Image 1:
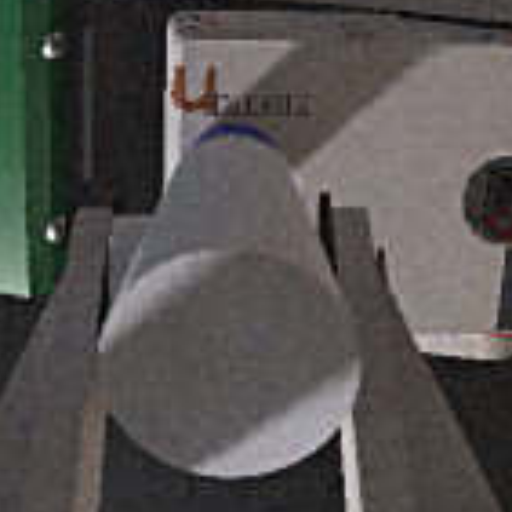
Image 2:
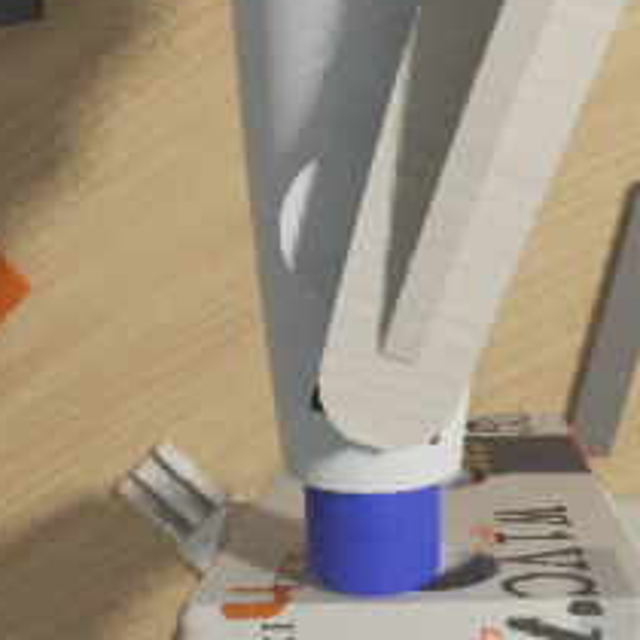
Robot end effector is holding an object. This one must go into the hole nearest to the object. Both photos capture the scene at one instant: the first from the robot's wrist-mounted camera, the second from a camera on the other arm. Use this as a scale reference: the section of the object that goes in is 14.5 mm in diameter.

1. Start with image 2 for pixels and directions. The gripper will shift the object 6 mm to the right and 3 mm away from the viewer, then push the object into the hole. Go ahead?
No. Tilt the object's back end 6.9° away from the viewer, pivoting on its tip. Then make that move, and guide it straight in.
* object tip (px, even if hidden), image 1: [234, 166]
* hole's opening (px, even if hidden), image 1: [251, 201]
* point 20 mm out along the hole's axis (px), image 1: [268, 250]
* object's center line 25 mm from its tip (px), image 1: [232, 231]
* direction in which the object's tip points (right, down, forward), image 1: [-0.08, -0.38, 0.92]
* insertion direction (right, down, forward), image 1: [-0.20, -0.35, 0.92]
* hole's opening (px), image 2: [429, 566]
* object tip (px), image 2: [373, 567]
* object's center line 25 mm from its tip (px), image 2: [370, 343]
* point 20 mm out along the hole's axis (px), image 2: [424, 390]
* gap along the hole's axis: 1 mm
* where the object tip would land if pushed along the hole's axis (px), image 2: [374, 576]
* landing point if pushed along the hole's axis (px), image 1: [233, 164]
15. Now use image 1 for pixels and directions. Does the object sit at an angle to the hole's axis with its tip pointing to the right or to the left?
right
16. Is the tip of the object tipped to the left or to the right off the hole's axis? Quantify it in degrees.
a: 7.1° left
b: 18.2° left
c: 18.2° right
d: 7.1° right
d
